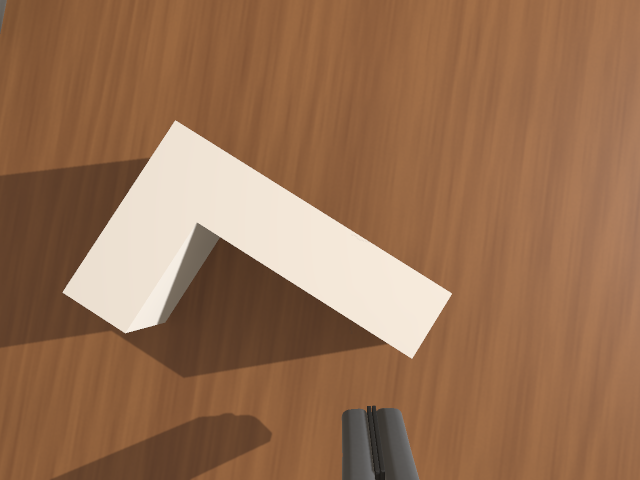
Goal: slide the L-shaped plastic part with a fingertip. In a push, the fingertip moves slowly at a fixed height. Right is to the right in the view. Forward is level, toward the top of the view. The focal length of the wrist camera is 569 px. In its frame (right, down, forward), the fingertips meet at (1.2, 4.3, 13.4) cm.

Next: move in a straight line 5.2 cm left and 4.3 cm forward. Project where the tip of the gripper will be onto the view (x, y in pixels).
(154, 237)

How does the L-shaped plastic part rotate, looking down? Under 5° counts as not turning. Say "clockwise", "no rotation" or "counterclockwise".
clockwise
